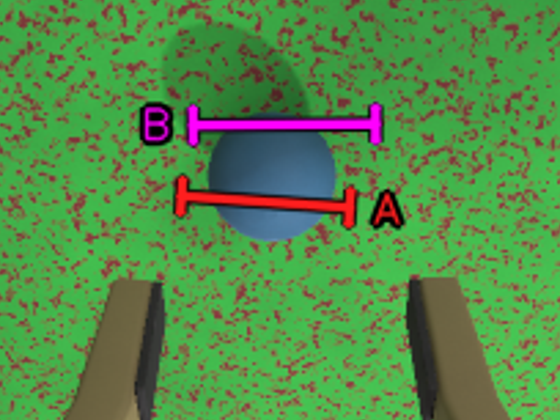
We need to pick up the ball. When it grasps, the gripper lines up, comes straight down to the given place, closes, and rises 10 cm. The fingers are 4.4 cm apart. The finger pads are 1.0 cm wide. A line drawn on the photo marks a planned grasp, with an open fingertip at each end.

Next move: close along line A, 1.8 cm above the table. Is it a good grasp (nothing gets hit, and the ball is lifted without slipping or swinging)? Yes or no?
Yes
